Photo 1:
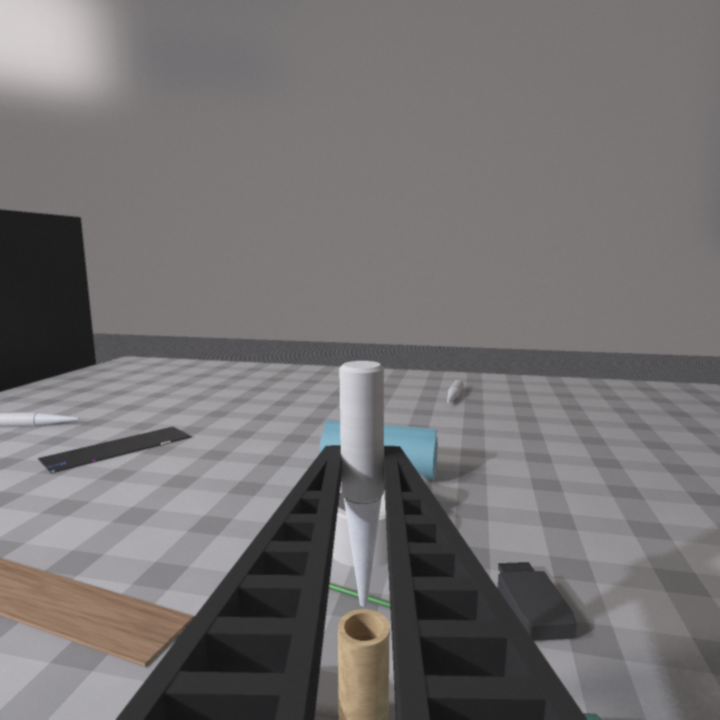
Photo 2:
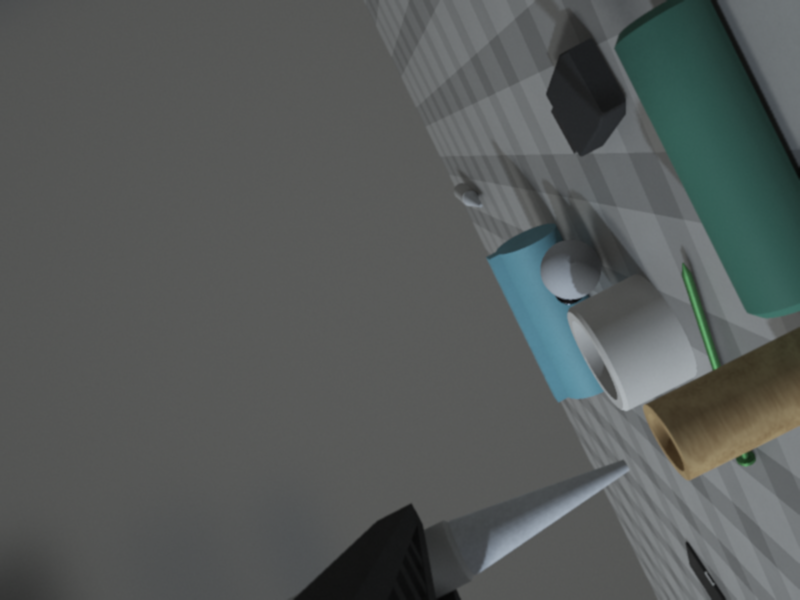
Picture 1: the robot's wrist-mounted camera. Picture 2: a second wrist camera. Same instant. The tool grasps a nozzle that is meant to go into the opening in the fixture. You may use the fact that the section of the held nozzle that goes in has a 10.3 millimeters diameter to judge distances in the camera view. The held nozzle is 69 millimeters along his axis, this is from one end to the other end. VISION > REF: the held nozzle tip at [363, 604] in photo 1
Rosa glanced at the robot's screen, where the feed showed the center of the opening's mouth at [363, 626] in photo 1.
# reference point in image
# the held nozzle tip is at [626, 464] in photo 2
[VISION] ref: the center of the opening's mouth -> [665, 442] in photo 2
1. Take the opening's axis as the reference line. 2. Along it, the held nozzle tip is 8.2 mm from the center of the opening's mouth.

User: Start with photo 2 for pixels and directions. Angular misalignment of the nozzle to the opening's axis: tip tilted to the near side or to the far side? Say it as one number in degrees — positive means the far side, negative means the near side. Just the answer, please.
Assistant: -1
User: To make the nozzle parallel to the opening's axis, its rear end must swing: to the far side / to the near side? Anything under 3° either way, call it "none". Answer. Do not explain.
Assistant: none
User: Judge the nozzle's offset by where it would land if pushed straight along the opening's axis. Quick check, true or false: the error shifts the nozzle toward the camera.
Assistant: True
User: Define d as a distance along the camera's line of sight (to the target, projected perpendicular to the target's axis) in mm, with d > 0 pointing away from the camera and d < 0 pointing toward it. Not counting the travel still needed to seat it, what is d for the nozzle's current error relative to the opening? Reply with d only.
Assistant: -1.2
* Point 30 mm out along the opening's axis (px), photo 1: [364, 530]
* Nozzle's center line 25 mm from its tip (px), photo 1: [363, 521]
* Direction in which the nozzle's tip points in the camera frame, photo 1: [0.01, 0.98, 0.19]
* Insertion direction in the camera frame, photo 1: [0.00, 0.98, 0.20]
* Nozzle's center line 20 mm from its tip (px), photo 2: [525, 515]
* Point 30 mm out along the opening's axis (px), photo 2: [515, 517]
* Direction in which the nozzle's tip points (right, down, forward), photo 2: [0.88, -0.47, -0.05]
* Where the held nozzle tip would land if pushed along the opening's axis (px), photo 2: [668, 443]
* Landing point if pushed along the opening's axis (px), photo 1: [363, 629]
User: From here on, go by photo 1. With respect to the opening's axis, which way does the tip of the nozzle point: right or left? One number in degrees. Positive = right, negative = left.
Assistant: 0
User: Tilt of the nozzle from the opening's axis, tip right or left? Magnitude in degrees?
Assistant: 0°
